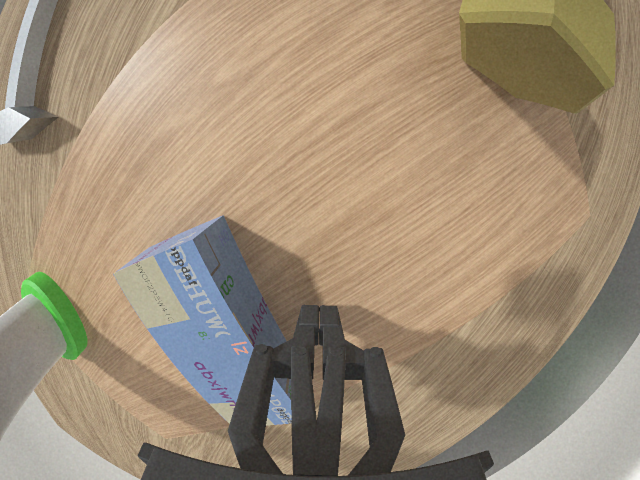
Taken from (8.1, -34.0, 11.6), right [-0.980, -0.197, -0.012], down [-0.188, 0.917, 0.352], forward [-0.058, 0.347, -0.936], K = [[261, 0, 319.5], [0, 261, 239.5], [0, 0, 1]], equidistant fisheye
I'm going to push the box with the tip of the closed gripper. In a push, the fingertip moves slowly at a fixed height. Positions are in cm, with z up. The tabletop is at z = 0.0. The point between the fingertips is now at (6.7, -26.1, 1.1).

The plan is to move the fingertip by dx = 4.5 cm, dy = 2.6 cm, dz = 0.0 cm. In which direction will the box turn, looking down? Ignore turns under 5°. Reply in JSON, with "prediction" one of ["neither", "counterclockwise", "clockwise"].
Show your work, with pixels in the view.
The push goes from (319, 315) to (231, 335).
In the view, it goes mostly left.
The center of mass is at (223, 342). Projected to the push's height, it's at (226, 335).
The push's line passes through the center of mass.
Pushing left, through the center of mass, slides it with almost no turn.
Answer: {"prediction": "neither"}
